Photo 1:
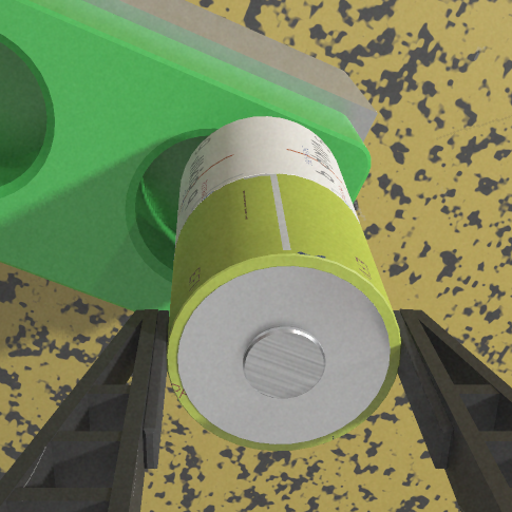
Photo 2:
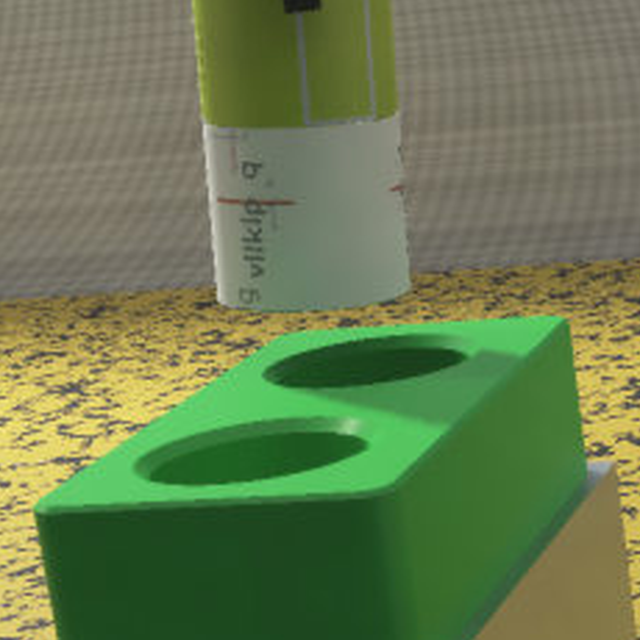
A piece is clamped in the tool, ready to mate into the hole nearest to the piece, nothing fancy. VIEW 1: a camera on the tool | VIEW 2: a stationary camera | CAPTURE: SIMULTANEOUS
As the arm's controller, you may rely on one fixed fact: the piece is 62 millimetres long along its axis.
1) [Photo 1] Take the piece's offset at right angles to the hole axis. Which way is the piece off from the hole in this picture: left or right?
right
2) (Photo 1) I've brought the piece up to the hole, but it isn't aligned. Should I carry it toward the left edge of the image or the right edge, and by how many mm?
The left edge, 10.8 mm
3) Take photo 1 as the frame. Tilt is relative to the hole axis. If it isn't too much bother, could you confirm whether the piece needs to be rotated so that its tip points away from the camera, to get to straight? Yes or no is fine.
Yes
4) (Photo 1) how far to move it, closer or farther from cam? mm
farther, 6.7 mm
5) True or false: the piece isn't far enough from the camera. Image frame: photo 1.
True
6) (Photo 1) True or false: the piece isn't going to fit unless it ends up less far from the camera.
False
